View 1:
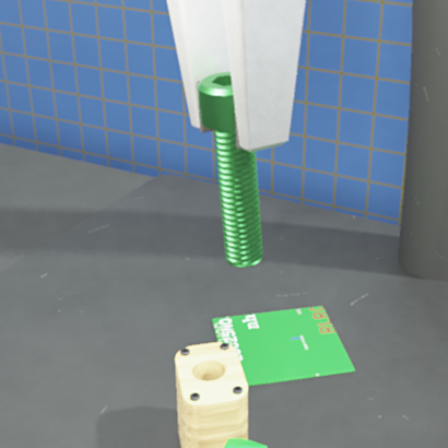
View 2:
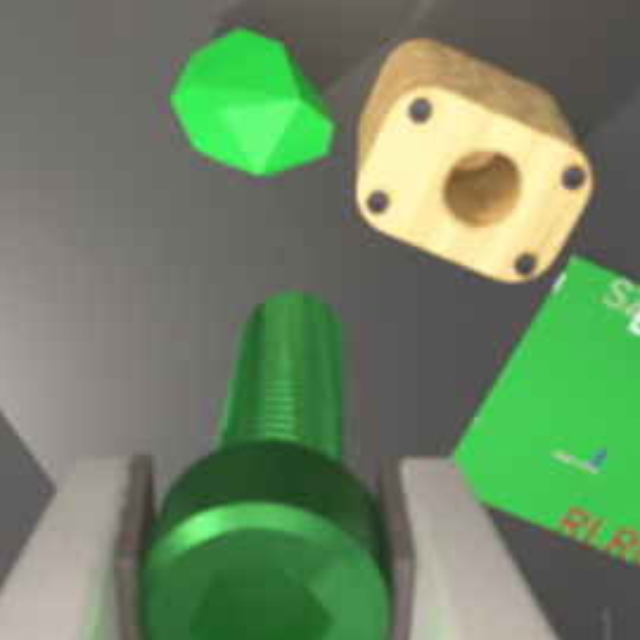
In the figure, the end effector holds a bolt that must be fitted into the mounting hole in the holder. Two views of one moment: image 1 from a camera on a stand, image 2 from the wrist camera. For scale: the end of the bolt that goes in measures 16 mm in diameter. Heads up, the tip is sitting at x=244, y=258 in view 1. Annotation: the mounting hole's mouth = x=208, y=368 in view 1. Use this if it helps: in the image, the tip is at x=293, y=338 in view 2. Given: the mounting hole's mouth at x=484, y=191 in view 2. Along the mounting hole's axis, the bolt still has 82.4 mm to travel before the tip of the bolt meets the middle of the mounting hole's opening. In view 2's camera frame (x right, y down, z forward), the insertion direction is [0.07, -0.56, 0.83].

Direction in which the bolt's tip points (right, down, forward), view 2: [0.06, -0.50, 0.87]
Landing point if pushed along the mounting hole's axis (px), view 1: x=244, y=411
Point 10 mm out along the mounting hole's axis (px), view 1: x=208, y=352
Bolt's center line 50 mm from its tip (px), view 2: x=276, y=488
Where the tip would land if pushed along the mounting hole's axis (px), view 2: x=313, y=176
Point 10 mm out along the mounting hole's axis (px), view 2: x=488, y=206
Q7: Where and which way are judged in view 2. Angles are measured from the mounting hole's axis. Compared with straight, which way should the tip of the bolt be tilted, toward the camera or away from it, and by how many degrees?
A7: Toward the camera, 4°
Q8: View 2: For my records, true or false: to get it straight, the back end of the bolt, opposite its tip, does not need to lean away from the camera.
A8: False
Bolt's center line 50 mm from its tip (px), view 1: x=235, y=149
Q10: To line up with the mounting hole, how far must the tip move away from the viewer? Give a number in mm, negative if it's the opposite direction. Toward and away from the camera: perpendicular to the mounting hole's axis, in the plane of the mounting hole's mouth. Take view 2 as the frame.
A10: 7
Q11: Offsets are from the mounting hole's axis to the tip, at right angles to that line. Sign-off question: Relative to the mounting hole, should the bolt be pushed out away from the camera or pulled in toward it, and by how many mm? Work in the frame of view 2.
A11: Out away from the camera, 7 mm
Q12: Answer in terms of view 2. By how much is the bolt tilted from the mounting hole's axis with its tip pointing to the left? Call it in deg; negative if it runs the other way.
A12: 1
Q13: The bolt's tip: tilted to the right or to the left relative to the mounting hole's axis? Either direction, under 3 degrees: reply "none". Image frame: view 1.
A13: Right
